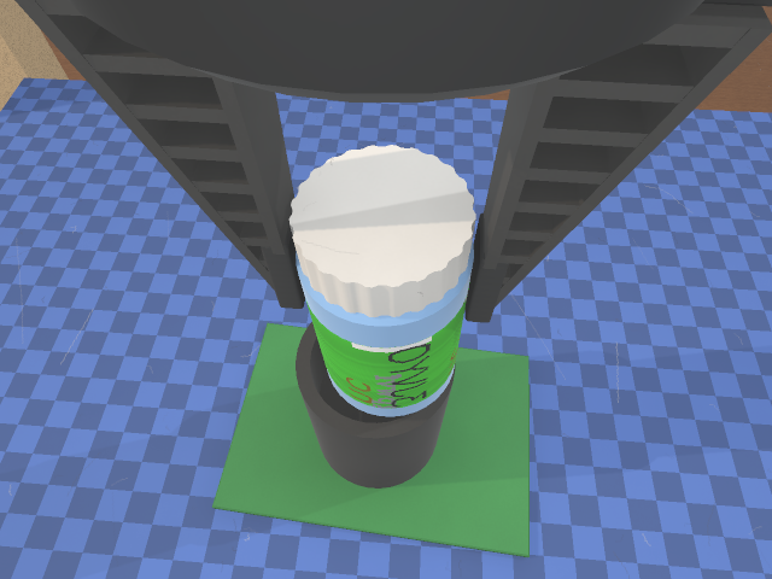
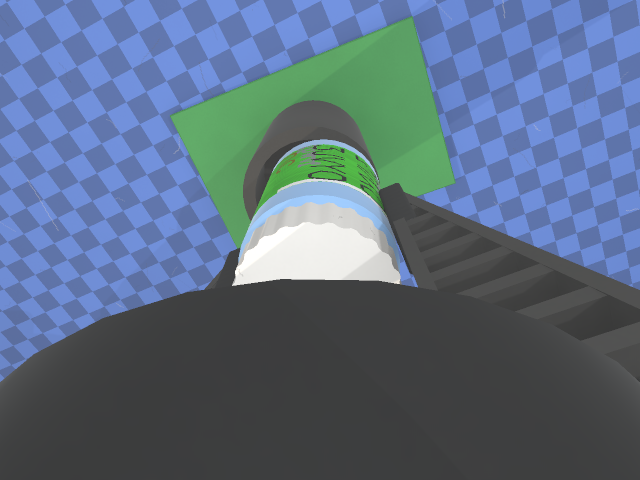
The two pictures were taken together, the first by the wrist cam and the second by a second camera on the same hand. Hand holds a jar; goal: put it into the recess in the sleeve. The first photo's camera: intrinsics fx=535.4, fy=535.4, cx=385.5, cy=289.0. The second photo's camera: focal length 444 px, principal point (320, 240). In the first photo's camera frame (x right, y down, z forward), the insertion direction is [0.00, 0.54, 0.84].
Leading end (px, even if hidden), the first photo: (390, 356)
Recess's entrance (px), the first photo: (375, 359)
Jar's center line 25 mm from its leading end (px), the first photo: (388, 320)
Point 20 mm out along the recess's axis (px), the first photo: (374, 331)
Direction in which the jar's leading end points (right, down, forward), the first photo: [0.03, 0.54, 0.84]
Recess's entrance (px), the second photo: (311, 195)
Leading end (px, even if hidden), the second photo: (323, 193)
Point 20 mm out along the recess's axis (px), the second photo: (310, 214)
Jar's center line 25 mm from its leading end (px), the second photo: (322, 218)
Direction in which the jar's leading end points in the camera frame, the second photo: [0.03, -0.44, 0.90]
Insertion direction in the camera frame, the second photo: [0.00, -0.42, 0.91]
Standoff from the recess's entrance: 3 mm
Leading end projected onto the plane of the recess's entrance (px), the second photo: (323, 191)
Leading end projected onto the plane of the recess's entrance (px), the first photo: (390, 360)
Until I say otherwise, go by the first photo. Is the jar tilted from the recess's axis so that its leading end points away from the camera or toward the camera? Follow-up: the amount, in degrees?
0°
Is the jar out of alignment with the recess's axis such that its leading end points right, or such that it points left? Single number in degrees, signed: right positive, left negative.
2
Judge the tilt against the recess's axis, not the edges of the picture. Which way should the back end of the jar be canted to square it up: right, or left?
It should be canted right.
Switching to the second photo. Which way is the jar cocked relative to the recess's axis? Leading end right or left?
Right
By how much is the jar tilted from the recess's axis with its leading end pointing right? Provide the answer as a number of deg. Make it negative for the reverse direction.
2
